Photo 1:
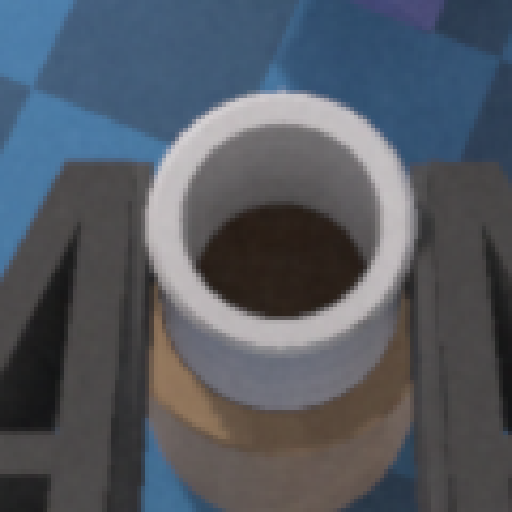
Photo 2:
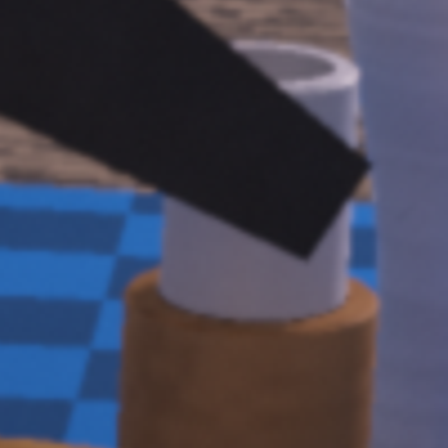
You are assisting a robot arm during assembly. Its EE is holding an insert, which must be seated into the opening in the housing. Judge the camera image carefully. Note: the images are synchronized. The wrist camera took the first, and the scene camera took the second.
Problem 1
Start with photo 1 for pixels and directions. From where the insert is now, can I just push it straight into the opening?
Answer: Yes. It's lined up and straight, so guide it straight in.
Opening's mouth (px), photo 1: (279, 290)
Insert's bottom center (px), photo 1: (281, 290)
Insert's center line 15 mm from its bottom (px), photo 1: (281, 243)
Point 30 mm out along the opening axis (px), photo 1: (279, 188)
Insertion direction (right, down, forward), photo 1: [0.00, 0.33, 0.94]
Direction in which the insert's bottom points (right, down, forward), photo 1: [0.00, 0.33, 0.94]
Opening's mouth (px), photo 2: (252, 293)
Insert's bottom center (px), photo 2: (252, 292)
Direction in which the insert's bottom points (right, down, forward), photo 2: [-0.08, 0.98, 0.18]
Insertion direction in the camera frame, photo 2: [-0.08, 0.98, 0.17]
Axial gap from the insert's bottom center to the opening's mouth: 0.2 mm
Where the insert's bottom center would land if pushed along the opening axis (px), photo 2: (252, 293)
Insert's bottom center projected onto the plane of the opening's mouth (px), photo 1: (281, 290)
